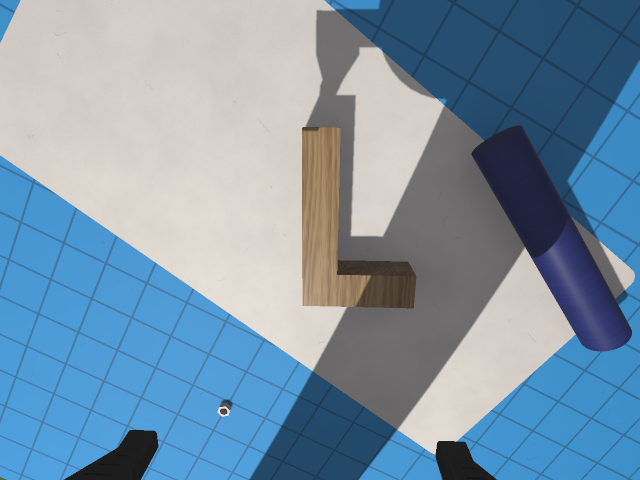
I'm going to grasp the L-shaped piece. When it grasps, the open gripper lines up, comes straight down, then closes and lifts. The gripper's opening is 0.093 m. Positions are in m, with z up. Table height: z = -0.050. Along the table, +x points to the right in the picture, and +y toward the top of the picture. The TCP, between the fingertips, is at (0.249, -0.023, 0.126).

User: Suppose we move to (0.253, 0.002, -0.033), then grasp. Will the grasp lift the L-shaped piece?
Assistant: Yes

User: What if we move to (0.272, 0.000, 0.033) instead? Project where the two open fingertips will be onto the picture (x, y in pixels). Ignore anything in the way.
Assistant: (266, 274) and (438, 278)

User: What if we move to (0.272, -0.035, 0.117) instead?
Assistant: (233, 447) and (490, 456)

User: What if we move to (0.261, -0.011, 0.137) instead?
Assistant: (176, 435) and (490, 446)
